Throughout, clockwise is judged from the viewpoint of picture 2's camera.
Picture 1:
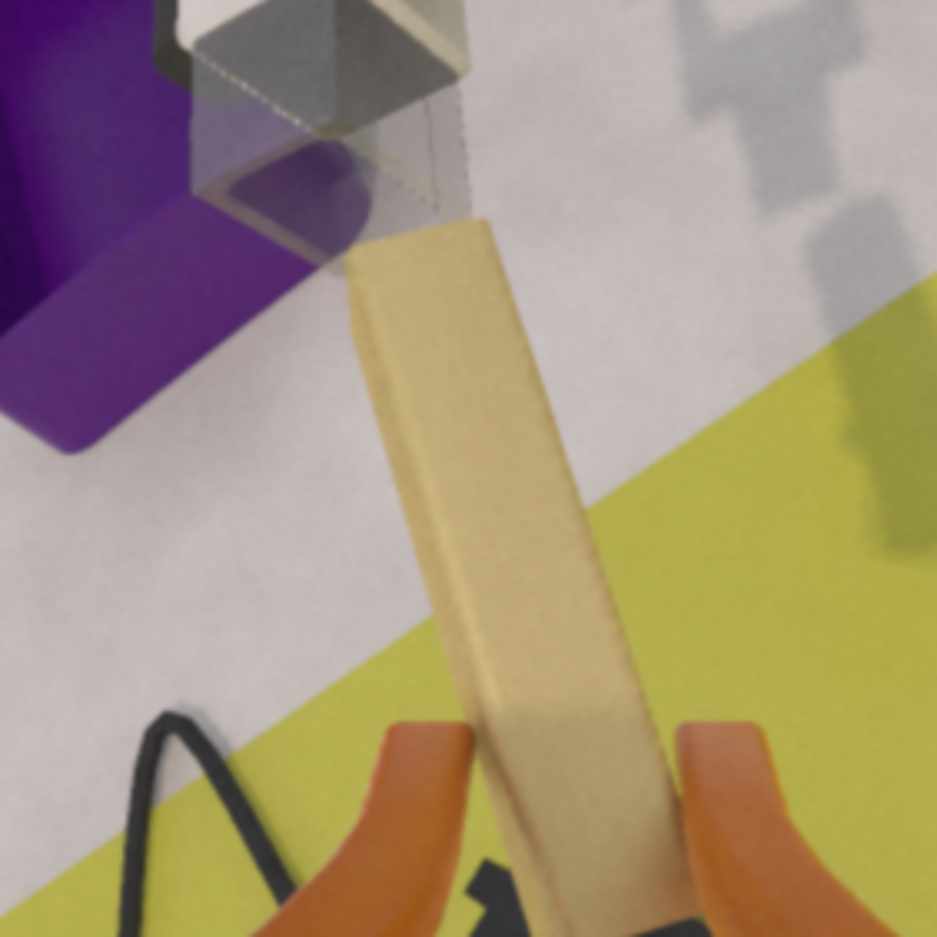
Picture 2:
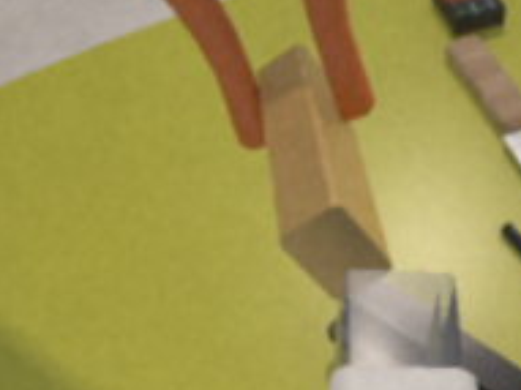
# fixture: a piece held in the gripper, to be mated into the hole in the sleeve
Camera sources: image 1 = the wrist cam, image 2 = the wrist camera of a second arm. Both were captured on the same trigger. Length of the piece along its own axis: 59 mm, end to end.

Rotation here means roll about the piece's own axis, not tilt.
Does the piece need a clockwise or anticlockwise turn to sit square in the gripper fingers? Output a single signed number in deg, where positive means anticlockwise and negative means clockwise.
-6.6

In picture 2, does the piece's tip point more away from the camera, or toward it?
toward
